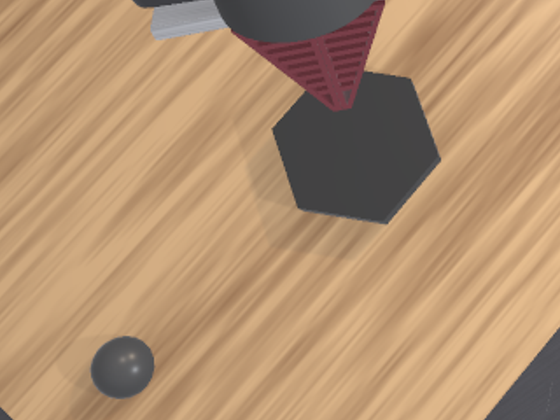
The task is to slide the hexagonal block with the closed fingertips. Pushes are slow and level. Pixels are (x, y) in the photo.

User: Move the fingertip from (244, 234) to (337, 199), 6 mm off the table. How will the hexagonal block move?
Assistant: It slides, and turns counterclockwise by about 15° (seen from above).

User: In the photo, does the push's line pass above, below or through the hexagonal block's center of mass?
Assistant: Below it

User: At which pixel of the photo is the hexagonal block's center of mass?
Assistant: (357, 144)

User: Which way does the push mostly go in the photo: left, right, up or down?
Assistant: right
